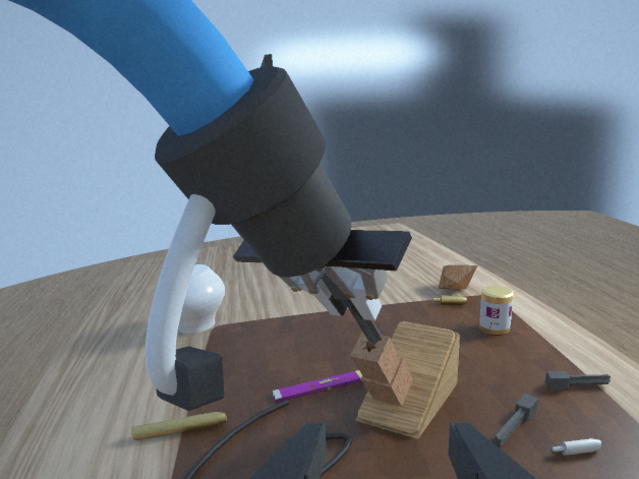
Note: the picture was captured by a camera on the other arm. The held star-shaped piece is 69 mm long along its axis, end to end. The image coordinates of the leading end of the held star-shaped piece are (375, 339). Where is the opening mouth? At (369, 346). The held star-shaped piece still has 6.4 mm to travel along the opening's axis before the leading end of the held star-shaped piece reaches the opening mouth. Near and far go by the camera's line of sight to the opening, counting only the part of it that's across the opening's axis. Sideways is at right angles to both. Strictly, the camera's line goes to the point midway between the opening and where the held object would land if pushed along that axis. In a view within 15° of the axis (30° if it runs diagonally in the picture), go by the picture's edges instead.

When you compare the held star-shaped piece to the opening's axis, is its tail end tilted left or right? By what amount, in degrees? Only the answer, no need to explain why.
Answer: 2 degrees left

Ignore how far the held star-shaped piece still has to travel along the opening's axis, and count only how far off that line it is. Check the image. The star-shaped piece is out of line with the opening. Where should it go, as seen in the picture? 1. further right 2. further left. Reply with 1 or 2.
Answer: 2

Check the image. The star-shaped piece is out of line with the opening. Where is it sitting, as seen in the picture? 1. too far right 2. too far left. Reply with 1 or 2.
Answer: 1

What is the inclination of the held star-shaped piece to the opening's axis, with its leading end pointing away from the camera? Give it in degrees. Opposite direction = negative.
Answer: -10

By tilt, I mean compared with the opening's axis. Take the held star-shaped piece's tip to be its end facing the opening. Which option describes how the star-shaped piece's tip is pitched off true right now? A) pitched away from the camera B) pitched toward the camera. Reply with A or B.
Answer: B
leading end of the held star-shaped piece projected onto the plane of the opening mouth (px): (378, 344)
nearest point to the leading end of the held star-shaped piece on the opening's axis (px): (367, 341)
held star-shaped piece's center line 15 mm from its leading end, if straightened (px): (369, 327)
